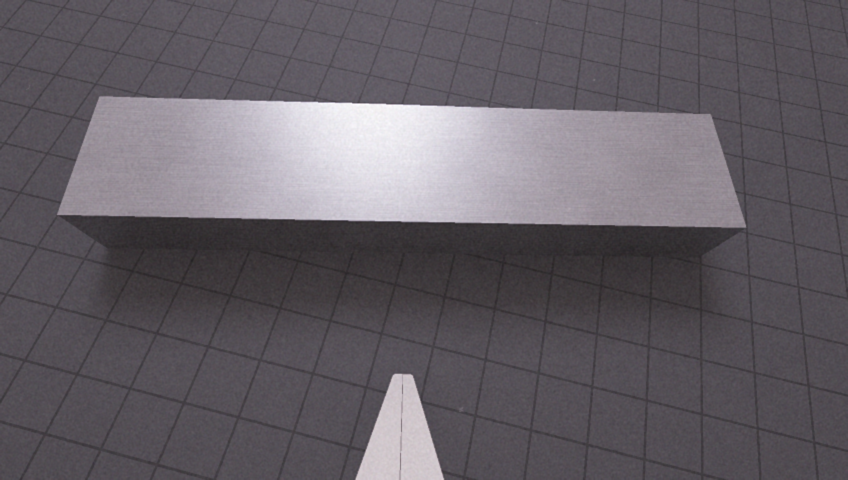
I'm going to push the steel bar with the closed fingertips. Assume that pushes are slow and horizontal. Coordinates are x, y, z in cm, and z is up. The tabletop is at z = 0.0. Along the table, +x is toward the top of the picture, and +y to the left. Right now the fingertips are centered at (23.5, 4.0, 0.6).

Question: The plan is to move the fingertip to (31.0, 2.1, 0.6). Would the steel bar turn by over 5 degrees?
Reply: Yes

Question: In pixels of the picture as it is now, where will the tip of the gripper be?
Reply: (460, 158)
